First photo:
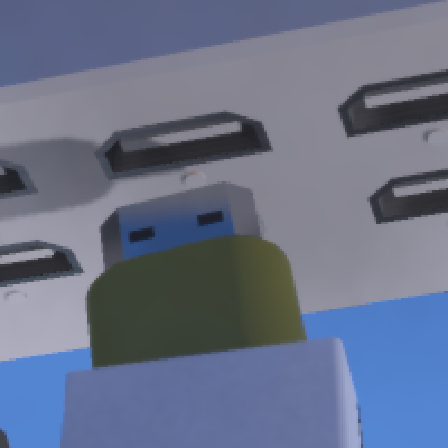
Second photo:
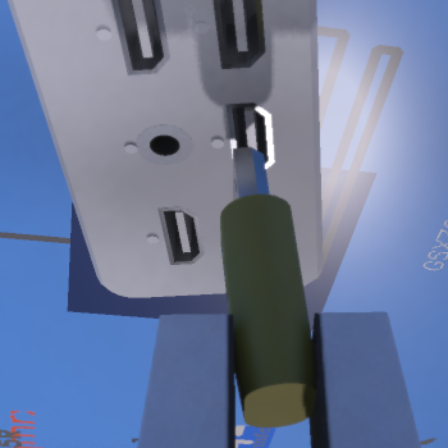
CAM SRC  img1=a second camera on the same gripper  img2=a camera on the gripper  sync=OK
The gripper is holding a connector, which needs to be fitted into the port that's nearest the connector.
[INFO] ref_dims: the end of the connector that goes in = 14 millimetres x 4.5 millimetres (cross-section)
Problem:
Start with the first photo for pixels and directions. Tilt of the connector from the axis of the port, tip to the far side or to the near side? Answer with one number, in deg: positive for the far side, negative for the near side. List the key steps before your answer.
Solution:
Tip at [176, 209]
10 mm back along its center line: [189, 291]
If it were straight, that would be at [174, 301]
The difference has a component of 8.7 px to the near side
At about 6.75 px/mm, that's 8.7 / 6.75 = 1.3 mm
Its back end leans asin(1.3 / 10) = 7° that way, so its tip points to the far side
Answer: 7
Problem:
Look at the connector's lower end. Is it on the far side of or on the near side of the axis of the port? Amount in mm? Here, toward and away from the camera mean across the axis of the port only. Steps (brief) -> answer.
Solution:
The first photo: tip at [176, 209], port at [179, 143]
The second photo: tip at [247, 172], port at [251, 140]
Let g be the gap along the axis, d the offset away from the first photo's camera, and s the offset to the right in the first photo
s ≈ -0.2 mm
In the first photo it looks 5.9 mm out along the axis: 0.76 g + 0.65 d = 5.9
In the second photo it looks -0.6 mm across the axis (right is positive): -0.97 d - 0.24 s = -0.6
Solving: g = 7.2 mm, d = 0.7 mm
Answer: 0.7 mm to the far side
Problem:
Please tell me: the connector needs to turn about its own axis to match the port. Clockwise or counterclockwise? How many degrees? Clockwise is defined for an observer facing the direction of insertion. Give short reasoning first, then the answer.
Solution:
Across its tip, its midline runs from [100, 228] to [252, 191]
Matched to the port, that would run from [102, 231] to [250, 187]
So it's rolled about 4° clockwise
Answer: 4° counterclockwise
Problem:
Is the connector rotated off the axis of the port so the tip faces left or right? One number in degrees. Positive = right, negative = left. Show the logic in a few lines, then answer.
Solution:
Tip at [176, 209]
10 mm back along its center line: [189, 291]
If it were straight, that would be at [174, 301]
The difference has a component of 14.3 px right
At about 11.71 px/mm, that's 14.3 / 11.71 = 1.2 mm
Its back end leans asin(1.2 / 10) = 7° that way, so its tip points left
Answer: -7
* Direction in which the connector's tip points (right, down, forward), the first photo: [-0.12, -0.67, 0.73]
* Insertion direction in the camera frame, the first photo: [0.01, -0.76, 0.65]
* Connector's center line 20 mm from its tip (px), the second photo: [264, 293]
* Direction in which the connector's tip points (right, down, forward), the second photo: [-0.11, -0.83, 0.55]
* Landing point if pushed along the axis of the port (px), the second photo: [247, 138]
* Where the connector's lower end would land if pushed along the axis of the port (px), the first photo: [177, 148]
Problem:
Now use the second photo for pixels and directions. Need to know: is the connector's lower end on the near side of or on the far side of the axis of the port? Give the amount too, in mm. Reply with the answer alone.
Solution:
0.4 mm to the near side
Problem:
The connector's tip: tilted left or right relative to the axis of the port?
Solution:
Left
